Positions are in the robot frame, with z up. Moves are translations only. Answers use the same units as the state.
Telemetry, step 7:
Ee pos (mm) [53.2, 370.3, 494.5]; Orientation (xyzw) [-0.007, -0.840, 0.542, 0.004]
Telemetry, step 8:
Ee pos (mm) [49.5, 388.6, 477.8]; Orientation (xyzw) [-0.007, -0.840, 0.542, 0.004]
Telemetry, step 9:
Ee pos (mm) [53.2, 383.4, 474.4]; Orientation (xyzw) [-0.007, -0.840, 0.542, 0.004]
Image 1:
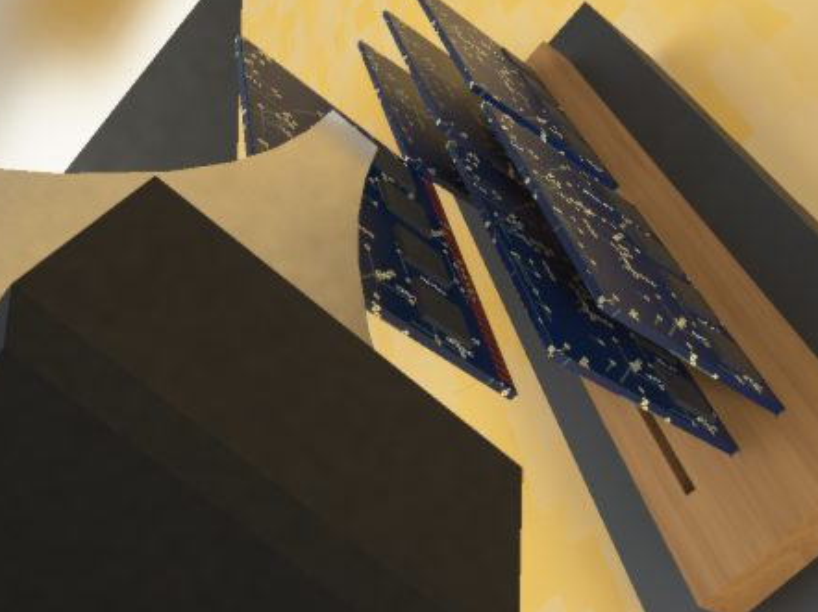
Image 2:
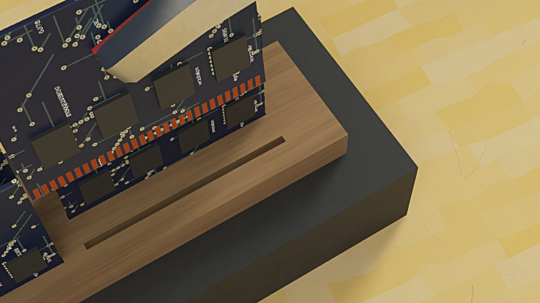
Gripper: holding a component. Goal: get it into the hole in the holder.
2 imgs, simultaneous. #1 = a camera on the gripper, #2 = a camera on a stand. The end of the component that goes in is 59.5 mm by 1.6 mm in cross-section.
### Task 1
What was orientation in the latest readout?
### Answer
[-0.007, -0.840, 0.542, 0.004]
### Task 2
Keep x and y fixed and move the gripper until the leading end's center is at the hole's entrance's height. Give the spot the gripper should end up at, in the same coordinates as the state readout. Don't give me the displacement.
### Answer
[53.2, 383.4, 437.9]
